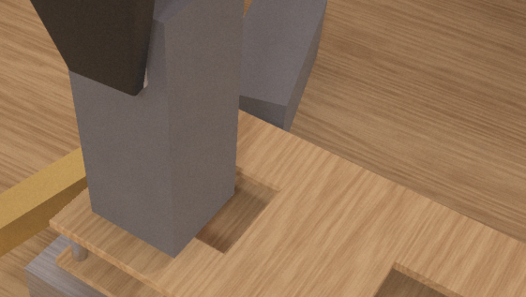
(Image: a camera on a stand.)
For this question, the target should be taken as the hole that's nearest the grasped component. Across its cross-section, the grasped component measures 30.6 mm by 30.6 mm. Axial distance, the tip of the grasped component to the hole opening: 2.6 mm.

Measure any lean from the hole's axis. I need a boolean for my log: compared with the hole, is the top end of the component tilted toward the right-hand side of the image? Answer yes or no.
no
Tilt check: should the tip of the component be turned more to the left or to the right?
left
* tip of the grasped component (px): (164, 202)
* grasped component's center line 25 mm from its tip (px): (160, 142)
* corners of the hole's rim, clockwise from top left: (138, 203), (196, 148), (278, 189), (223, 251)
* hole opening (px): (209, 196)
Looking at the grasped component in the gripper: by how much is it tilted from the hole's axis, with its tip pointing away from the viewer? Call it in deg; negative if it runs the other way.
+1
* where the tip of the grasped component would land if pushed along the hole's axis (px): (163, 207)
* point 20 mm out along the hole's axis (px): (213, 149)
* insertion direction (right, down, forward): [-0.05, 0.67, 0.74]
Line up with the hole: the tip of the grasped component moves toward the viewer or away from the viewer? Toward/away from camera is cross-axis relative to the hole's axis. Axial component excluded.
away
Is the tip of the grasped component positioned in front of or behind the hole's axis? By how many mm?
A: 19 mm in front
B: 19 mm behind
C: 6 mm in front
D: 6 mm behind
C
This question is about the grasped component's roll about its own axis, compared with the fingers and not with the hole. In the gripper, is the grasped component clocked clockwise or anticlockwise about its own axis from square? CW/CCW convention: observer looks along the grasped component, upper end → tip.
clockwise
